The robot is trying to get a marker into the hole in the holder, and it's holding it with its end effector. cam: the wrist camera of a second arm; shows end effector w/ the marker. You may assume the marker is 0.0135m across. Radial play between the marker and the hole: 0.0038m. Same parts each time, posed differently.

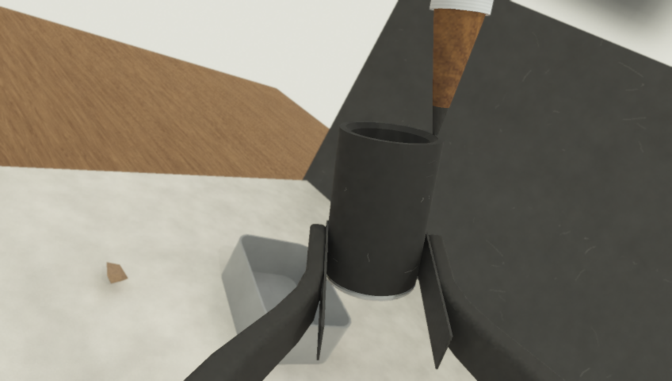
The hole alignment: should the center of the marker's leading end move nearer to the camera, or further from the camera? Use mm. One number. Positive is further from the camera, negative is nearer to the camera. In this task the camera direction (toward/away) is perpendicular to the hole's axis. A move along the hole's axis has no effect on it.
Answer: 1.0

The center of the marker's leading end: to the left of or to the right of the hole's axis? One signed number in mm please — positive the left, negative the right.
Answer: -11.0
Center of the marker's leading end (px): [435, 134]
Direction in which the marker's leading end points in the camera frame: [-0.11, 0.93, 0.34]

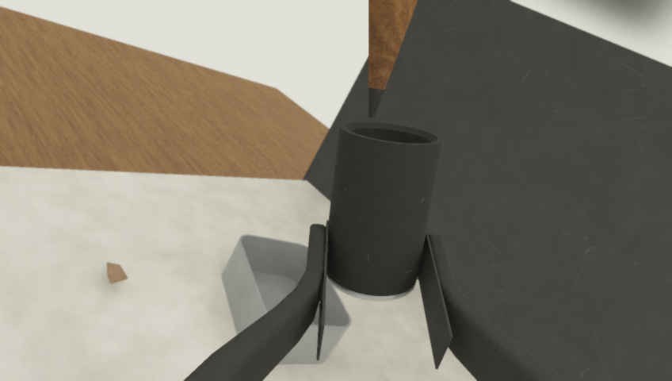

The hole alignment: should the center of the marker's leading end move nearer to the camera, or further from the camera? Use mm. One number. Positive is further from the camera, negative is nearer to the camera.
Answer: 3.6

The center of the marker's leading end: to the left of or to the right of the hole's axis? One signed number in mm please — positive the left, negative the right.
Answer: 5.5
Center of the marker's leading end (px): [371, 117]
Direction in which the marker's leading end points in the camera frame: [-0.15, 0.93, 0.34]

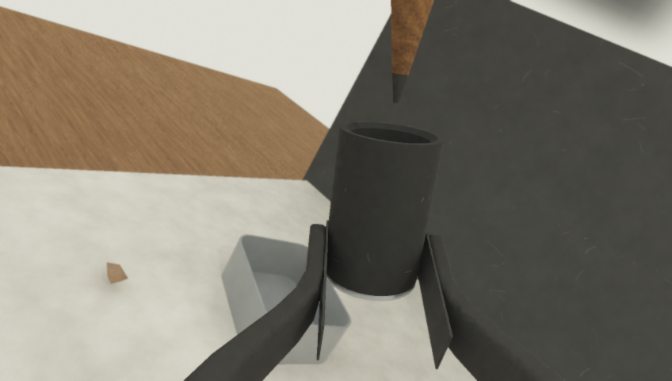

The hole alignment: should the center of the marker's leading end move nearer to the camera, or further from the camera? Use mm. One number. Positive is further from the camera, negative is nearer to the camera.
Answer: 0.0

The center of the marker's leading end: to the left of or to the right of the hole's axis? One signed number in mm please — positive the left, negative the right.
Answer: 0.0
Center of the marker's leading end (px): [395, 102]
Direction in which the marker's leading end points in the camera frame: [-0.11, 0.94, 0.33]

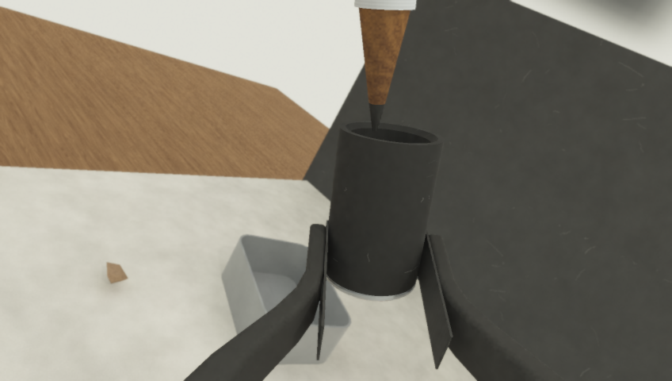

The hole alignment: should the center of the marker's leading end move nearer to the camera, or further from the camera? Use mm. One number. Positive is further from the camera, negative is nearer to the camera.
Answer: 2.6

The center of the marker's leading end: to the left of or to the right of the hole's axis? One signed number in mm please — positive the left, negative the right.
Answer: 4.2
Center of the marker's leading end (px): [374, 130]
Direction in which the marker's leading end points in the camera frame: [-0.03, 0.89, 0.46]

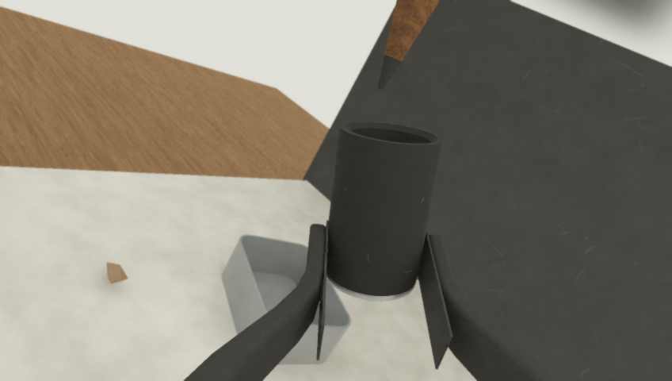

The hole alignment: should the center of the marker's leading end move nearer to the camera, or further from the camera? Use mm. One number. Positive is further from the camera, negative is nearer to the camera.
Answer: 11.0

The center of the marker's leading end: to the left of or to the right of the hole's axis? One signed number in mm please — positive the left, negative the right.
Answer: 4.2
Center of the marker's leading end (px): [380, 88]
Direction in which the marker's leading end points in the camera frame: [-0.36, 0.88, 0.33]

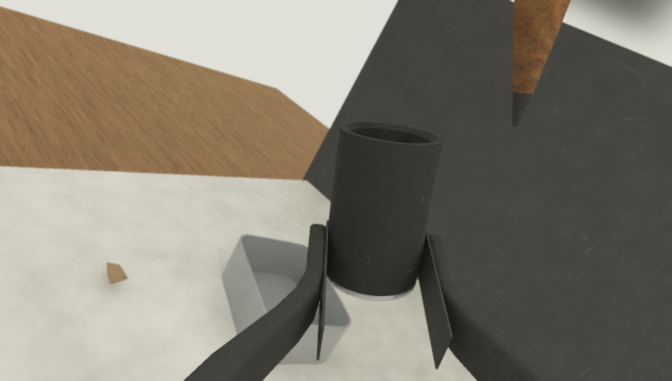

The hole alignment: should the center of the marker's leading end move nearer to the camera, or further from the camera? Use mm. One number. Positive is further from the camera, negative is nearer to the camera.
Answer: 8.5

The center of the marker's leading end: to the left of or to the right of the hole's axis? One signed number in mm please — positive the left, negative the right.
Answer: -27.9
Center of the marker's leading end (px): [515, 126]
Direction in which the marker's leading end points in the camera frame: [-0.09, 0.96, 0.28]

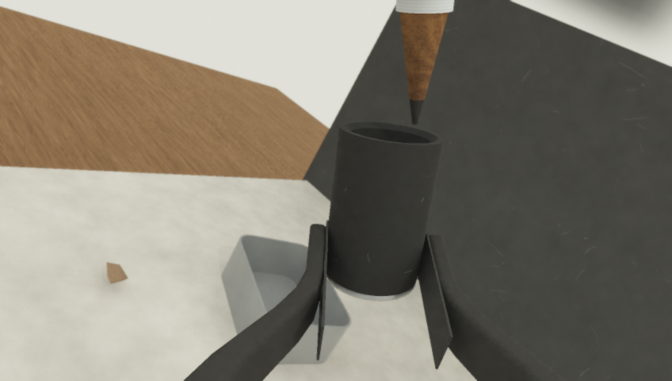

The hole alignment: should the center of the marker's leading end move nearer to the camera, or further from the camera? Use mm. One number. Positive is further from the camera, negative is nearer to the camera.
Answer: -7.8

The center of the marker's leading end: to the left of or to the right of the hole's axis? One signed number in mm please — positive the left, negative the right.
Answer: -5.8
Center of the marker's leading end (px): [414, 123]
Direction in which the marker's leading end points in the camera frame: [0.01, 0.88, 0.48]

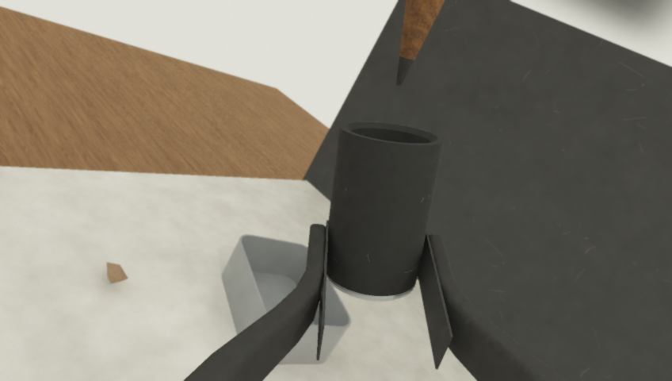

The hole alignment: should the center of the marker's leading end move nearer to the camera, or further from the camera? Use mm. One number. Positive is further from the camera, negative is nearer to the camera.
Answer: -6.2
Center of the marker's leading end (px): [398, 85]
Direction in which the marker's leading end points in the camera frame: [-0.24, 0.88, 0.42]
